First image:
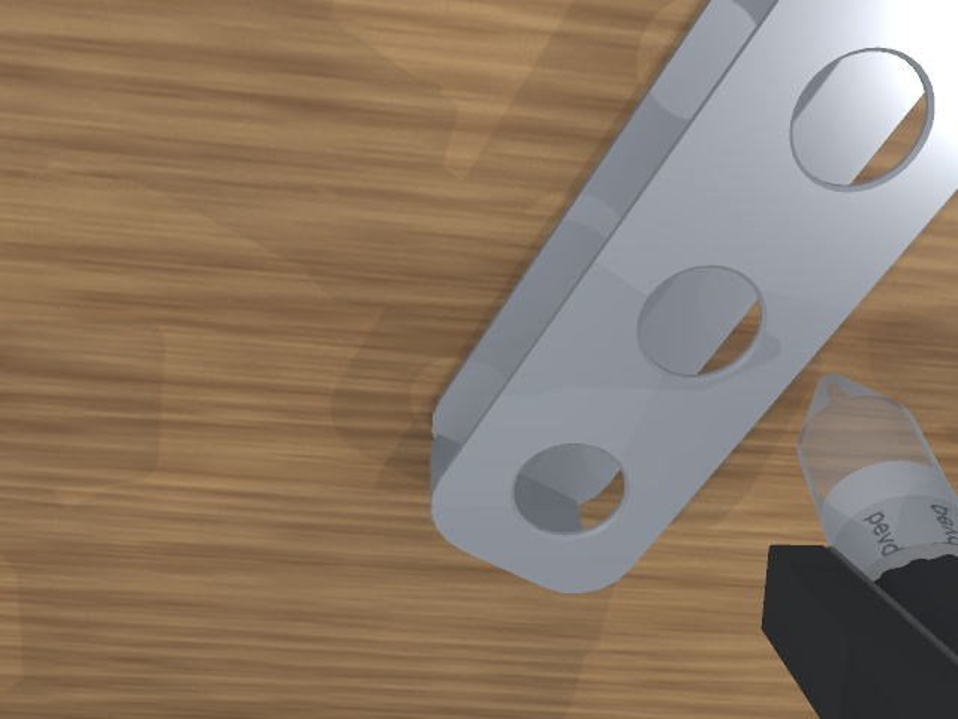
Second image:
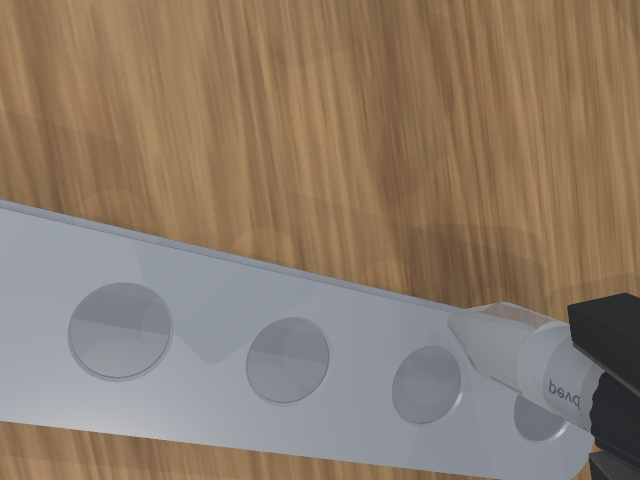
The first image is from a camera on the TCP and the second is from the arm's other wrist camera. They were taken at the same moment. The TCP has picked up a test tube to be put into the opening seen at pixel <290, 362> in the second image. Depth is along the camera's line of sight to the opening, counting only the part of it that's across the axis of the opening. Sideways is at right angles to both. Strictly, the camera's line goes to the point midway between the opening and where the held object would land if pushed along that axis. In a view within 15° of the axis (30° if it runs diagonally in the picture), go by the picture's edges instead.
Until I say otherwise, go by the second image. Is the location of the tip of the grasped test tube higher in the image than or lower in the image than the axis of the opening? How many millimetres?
27.2 mm higher
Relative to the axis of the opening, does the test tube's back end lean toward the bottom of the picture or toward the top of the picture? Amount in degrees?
1 deg down
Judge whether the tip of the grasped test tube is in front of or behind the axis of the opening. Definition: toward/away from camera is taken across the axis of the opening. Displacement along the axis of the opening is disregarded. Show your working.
The second image: tip at x=454, y=319, opening at x=290, y=362
The first image: tip at x=831, y=384, opening at x=862, y=122
Let g be the gap along the axis, d the offset away from the second image's camera, and s the offset downward in the second image
s ≈ -27.2 mm
In the second image it looks 22.8 mm out along the axis: 0.42 g + 0.89 d + 0.2 s = 22.8
In the first image it looks 20.8 mm out along the axis: 0.46 g - 0.25 d - 0.85 s = 20.8
Solving: g = 9.7 mm, d = 27.1 mm
=> Behind
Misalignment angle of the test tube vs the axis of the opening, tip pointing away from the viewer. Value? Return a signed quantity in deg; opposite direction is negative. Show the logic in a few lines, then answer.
If it were straight, the test tube would be seen about 35° from end-on
It's seen about 42° from end-on
Its back end leans 42 - 35 = 7° away from the viewer, so its tip points toward the viewer
=> -7
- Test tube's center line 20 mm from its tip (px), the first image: x=866, y=465
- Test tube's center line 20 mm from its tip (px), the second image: x=514, y=346
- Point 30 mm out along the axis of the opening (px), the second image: x=341, y=406
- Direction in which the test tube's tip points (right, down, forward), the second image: [-0.45, -0.17, 0.88]
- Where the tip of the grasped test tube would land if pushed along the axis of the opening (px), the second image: x=432, y=311
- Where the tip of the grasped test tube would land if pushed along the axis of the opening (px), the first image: x=809, y=354
